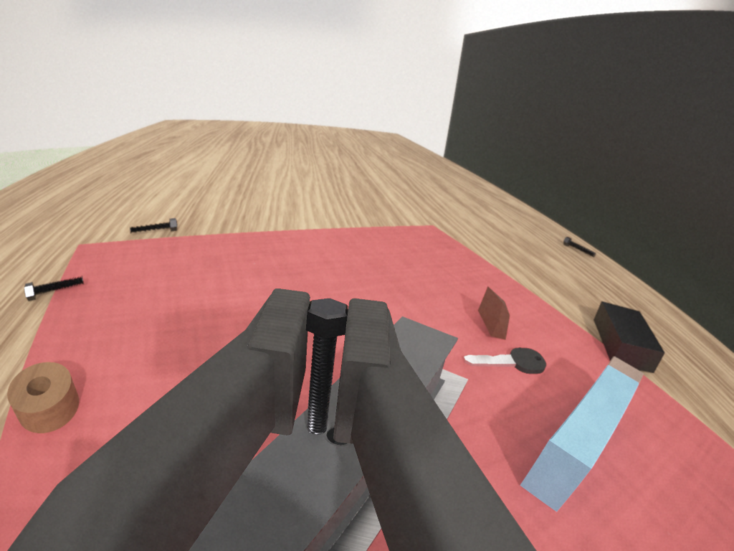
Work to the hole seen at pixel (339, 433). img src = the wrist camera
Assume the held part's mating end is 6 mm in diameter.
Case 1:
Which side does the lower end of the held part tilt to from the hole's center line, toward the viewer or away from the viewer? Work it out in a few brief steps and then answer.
Lower end at (316, 428)
30 mm back along its center line: (324, 340)
If it were straight, that would be at (323, 345)
The difference has a component of 6.3 px away from the viewer
At about 2.46 px/mm, that's 6.3 / 2.46 = 2.6 mm
Its top leans asin(2.6 / 30) = 5° that way, so its lower end points toward the viewer
So: toward

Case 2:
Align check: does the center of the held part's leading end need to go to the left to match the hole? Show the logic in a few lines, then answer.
Lower end at (316, 428), hole at (339, 433)
Gap along the axis ≈ 1.2 mm
Pushed straight in, it lands at (316, 430)
Its miss has a component of 23.3 px to the left
Scale that way ≈ 3.48 px/mm
Offset = 23.3 / 3.48 = 6.7 mm
So: no

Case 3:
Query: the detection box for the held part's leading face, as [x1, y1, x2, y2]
[306, 421, 326, 435]

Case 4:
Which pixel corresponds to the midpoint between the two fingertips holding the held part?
(326, 337)

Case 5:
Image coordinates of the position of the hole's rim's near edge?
(339, 443)

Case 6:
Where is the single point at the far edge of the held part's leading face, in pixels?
(317, 421)

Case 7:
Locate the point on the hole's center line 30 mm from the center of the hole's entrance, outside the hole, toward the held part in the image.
(350, 353)

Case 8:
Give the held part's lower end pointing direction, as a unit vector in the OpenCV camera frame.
[-0.14, 0.93, 0.35]
